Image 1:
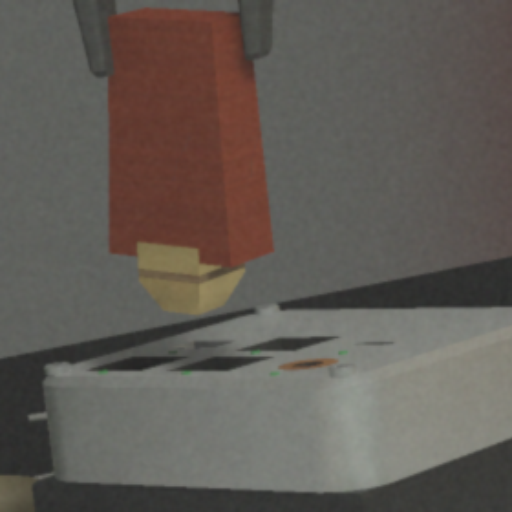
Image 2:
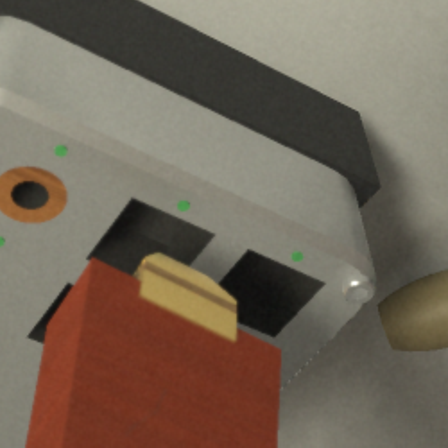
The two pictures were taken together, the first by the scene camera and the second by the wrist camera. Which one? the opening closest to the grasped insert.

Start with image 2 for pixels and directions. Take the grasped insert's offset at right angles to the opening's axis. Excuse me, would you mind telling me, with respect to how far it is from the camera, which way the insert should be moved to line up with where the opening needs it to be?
Farther from the camera
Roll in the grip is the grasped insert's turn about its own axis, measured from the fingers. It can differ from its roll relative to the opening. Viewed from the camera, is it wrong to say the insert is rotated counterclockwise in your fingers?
Yes
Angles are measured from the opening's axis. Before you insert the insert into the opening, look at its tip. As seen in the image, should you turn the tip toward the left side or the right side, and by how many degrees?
The left side, 5 degrees
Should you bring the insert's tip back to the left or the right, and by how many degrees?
The left, 5°
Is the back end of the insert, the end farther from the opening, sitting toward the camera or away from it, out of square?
Toward the camera
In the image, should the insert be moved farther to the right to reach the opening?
No
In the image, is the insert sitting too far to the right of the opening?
Yes
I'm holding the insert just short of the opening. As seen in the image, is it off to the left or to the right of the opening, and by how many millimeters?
To the right, 3.2 mm
